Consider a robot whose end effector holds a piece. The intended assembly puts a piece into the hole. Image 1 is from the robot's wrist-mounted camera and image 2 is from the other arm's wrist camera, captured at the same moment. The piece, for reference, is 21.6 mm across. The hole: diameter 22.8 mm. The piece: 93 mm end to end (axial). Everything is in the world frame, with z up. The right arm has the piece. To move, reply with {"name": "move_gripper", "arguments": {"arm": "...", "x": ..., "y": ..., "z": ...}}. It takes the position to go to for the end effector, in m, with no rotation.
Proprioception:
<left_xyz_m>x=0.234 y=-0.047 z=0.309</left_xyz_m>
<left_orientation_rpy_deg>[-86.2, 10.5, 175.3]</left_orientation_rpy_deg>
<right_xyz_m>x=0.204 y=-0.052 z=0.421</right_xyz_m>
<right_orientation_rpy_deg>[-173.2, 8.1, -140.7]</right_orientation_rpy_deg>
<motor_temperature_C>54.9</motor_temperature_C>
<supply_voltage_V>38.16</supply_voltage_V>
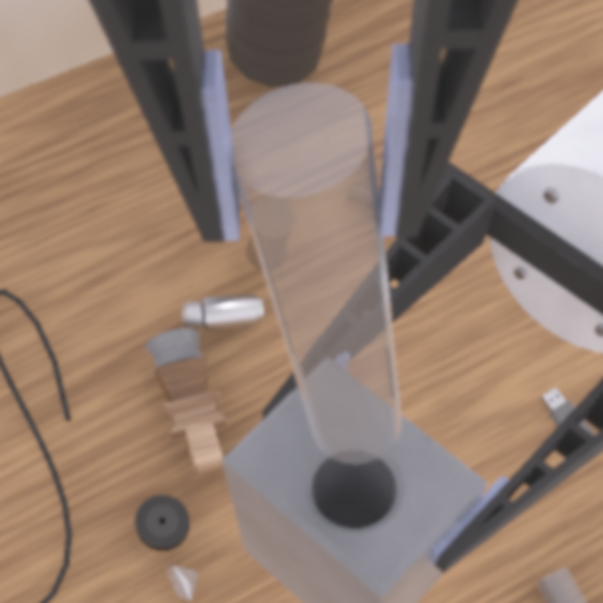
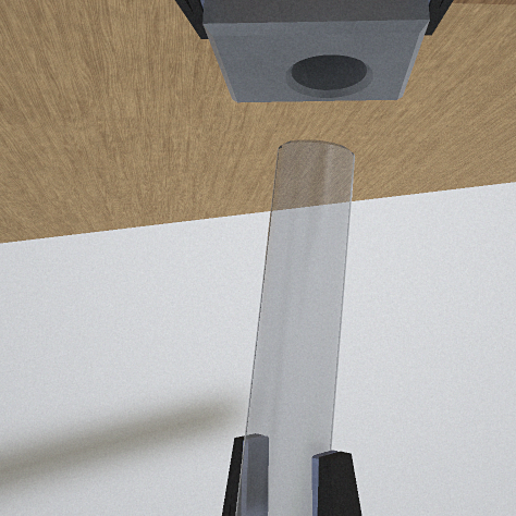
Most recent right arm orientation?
[-173.2, 8.1, -140.7]
